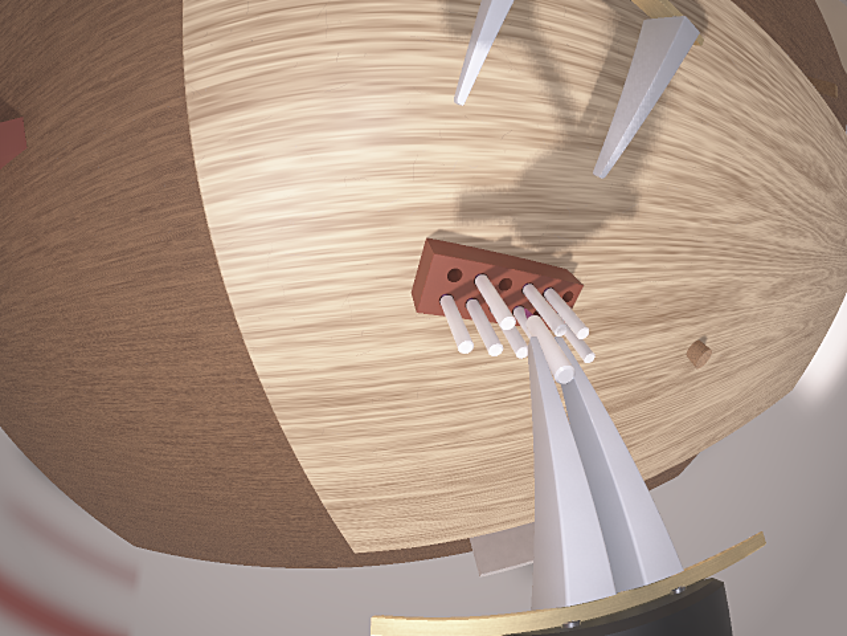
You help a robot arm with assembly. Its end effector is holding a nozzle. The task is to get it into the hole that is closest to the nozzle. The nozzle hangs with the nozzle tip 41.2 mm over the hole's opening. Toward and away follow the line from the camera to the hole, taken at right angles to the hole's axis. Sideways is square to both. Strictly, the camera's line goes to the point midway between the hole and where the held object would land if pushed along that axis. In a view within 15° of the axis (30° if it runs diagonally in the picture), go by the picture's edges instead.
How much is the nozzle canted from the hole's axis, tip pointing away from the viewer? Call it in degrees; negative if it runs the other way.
15

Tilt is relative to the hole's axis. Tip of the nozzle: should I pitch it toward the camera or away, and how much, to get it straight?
Toward, 15°

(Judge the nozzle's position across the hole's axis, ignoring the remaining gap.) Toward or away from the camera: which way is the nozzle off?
Toward the camera

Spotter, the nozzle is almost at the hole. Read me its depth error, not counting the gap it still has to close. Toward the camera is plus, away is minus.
+8.7 mm
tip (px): (525, 309)
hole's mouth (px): (505, 284)
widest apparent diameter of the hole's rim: 15 px
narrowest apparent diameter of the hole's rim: 12 px
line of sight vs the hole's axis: 37 degrees
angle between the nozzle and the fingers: 16 degrees
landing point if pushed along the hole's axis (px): (500, 275)
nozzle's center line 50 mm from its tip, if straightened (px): (566, 369)
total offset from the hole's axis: 8.7 mm
